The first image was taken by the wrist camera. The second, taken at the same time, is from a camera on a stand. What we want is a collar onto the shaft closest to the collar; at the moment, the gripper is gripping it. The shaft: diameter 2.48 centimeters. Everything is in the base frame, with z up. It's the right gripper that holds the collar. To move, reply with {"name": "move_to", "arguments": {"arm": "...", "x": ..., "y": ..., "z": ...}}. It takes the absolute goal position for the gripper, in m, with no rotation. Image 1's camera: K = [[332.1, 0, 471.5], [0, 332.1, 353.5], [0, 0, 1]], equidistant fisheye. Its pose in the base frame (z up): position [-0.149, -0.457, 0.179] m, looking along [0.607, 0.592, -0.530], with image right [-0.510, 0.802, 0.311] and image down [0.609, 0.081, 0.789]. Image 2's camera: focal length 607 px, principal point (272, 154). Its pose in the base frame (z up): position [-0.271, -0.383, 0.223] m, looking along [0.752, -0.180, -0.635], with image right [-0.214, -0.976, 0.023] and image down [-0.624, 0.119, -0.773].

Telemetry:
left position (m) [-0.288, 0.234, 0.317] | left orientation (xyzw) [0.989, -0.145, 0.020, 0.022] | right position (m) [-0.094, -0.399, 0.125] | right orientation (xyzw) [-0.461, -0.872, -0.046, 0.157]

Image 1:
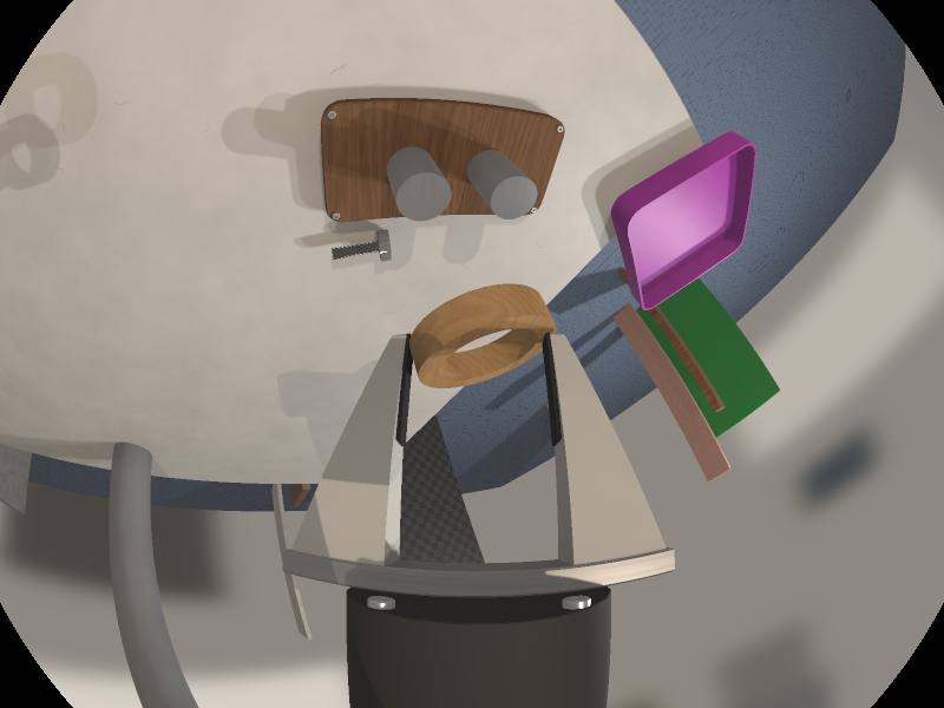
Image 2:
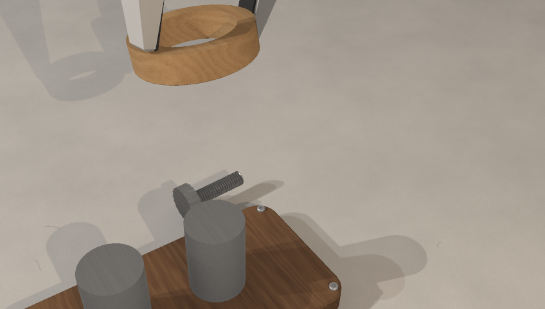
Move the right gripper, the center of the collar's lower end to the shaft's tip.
{"name": "move_to", "arguments": {"arm": "right", "x": -0.098, "y": -0.401, "z": 0.052}}
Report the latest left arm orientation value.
[0.989, -0.145, 0.020, 0.022]
